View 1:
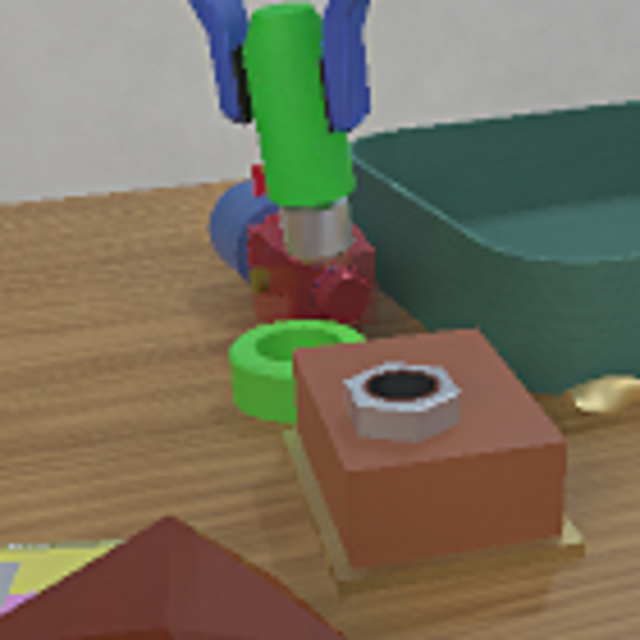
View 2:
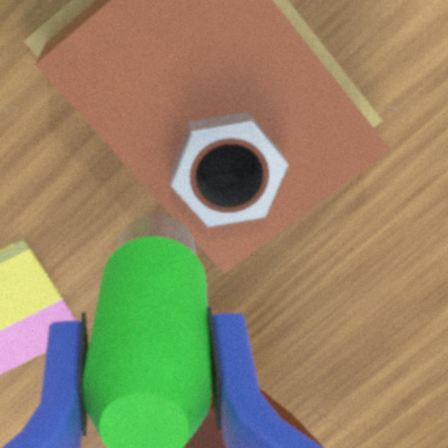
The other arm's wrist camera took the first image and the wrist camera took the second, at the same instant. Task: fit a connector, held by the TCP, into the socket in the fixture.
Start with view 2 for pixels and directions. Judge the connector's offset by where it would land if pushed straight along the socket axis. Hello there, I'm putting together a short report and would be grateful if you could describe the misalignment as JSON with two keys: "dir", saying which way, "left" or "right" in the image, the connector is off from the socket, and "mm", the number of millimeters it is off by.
{"dir": "left", "mm": 17.4}

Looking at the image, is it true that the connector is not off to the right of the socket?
Yes

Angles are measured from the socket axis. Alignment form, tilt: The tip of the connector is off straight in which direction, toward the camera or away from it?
The tip is off straight by 3° toward the camera.

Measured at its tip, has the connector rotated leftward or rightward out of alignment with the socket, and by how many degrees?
Rightward, 5°

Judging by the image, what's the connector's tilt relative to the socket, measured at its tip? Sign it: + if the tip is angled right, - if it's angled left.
5°

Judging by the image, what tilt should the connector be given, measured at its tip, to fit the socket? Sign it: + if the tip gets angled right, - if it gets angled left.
-5°
